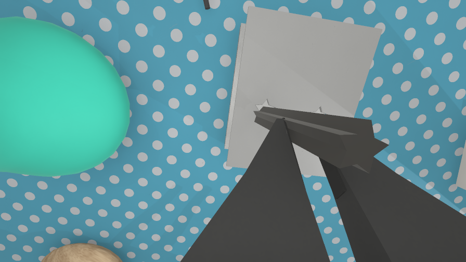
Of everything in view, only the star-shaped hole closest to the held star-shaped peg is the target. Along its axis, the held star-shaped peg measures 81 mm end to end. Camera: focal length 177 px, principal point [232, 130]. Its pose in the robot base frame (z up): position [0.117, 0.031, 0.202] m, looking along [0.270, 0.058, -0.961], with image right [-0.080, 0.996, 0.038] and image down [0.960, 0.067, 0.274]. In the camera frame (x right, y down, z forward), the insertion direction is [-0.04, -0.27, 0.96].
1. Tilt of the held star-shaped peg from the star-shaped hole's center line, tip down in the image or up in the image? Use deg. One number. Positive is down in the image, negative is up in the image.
+6
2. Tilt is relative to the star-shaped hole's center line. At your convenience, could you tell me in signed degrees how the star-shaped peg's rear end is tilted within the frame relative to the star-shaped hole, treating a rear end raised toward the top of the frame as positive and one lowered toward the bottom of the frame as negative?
+6°
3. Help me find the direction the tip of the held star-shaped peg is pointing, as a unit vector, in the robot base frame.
[0.11, -0.05, -0.99]
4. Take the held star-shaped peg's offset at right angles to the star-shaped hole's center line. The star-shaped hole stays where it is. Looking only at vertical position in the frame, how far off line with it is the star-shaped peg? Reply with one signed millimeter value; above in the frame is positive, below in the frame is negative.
-2.7 mm
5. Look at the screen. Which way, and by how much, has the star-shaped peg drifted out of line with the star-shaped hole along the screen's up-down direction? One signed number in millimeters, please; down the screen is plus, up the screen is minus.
+2.7 mm
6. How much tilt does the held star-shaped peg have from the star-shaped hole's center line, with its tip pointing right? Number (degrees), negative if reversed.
-4
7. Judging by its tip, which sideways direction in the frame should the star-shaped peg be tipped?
Right
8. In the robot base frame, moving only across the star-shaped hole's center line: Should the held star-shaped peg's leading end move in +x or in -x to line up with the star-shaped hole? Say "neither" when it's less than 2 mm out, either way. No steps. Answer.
-x
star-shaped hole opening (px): [265, 109]
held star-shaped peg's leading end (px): [261, 115]
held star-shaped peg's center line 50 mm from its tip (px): [294, 126]
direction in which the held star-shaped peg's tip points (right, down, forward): [-0.10, -0.17, 0.98]
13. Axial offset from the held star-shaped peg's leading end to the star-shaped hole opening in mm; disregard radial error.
Unclear from this far: about 4 to 17 mm. A closer look would settle it.
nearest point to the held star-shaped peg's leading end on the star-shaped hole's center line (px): [267, 111]
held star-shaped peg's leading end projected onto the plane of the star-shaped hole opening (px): [259, 113]
